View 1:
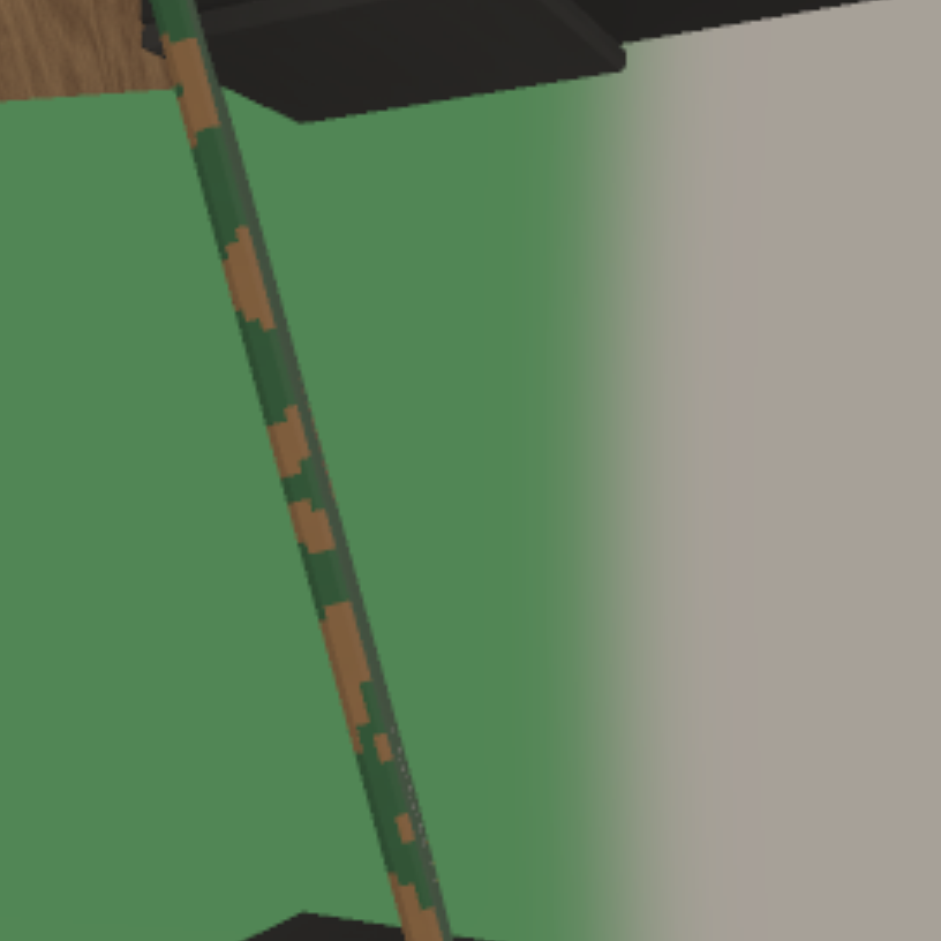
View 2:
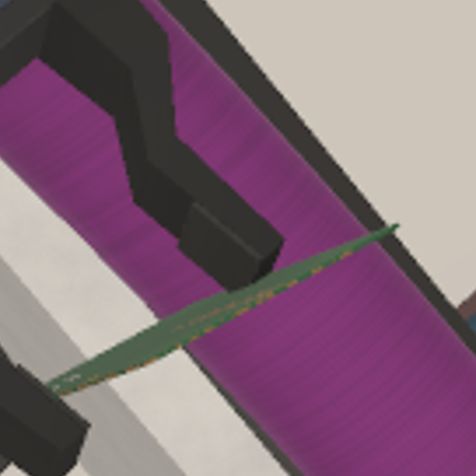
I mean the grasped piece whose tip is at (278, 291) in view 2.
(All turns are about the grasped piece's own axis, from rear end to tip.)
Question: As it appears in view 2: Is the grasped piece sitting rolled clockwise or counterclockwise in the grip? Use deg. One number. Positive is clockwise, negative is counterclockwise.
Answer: 15
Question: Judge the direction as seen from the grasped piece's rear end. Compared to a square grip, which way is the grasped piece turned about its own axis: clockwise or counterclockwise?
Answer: counterclockwise
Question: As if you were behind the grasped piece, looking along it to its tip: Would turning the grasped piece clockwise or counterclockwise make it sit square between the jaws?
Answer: clockwise
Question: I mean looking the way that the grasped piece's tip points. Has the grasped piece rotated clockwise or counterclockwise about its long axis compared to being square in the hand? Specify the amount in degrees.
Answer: counterclockwise, 15°
